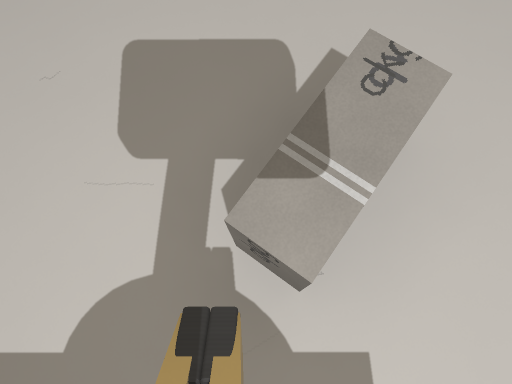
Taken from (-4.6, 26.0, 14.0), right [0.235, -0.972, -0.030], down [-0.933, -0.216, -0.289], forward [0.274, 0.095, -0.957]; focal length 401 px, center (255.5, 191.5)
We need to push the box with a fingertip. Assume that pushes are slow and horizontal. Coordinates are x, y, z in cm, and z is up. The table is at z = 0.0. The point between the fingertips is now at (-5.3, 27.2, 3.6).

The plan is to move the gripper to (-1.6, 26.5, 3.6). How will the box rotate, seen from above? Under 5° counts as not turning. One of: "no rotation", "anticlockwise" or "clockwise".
clockwise

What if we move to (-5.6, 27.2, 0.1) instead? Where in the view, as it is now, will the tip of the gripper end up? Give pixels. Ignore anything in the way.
(225, 335)

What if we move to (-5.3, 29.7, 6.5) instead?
(64, 303)

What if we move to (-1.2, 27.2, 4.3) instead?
(251, 169)

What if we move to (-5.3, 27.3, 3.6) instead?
(209, 329)

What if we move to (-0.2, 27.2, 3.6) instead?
(260, 145)
